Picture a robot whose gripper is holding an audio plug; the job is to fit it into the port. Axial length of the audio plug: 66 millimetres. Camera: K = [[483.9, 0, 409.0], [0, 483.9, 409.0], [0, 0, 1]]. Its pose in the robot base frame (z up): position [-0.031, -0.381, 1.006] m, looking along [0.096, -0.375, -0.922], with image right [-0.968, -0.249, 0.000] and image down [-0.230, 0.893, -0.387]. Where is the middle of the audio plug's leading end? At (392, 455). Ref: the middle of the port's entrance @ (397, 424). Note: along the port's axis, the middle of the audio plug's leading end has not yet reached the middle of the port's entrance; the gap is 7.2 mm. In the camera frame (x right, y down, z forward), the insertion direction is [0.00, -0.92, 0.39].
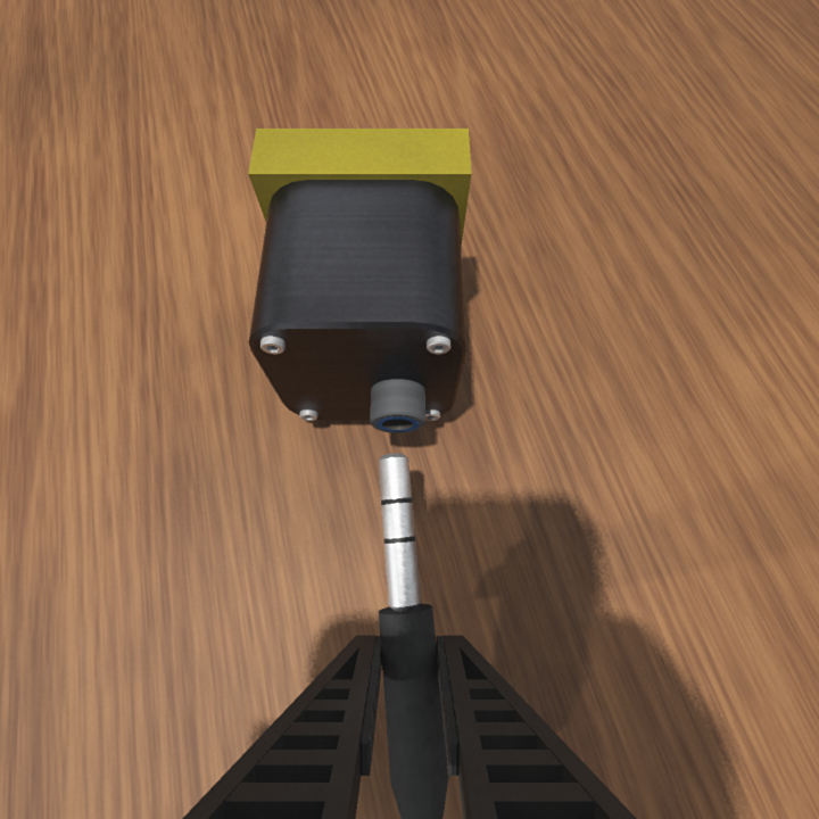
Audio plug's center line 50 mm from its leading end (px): (415, 723)
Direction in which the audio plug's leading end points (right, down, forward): [-0.09, -0.97, 0.22]
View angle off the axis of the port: 69 deg
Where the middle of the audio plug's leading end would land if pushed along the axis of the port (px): (393, 422)
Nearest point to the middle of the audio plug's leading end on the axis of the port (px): (397, 456)
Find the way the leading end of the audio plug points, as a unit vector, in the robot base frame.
[0.33, -0.93, 0.17]
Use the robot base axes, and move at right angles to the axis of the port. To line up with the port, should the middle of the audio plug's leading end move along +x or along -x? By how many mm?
-x, 0.9 mm
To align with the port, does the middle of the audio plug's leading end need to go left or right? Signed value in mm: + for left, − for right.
-1.0
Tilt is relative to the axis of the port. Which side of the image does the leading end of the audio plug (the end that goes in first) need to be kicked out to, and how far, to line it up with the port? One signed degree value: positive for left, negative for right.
-5°
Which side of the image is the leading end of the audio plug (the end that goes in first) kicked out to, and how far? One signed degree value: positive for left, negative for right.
5°
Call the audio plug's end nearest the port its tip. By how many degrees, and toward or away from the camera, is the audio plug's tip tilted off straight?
10 degrees, toward the camera.
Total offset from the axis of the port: 1.4 mm
